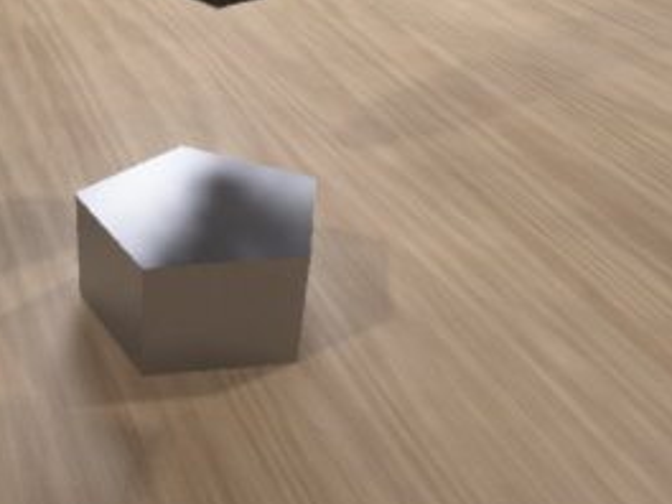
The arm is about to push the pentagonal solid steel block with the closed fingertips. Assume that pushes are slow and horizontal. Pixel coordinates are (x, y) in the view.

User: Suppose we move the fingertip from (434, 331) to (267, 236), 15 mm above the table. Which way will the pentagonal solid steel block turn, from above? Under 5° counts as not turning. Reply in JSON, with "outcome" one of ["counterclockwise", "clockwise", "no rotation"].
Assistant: {"outcome": "counterclockwise"}
